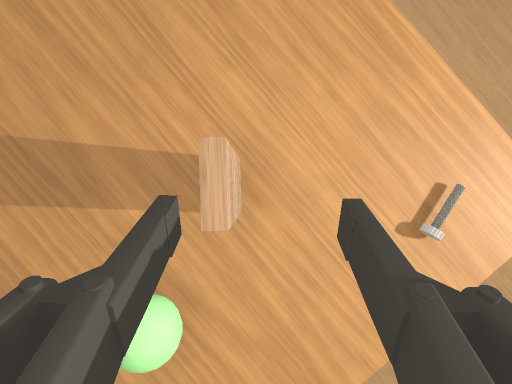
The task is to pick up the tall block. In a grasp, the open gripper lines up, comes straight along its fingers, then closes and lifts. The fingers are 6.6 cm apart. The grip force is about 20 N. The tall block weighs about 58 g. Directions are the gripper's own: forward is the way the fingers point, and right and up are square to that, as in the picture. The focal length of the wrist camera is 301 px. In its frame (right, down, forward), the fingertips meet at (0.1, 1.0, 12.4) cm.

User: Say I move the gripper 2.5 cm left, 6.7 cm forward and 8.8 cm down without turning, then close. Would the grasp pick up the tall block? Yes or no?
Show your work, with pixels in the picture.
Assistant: Open fingertips: (180, 272) and (269, 273)
Their height above the table: 6.8 cm
Way in: clear.
Between the pads: nothing. They close 3.4 cm to the side of it.
Answer: No
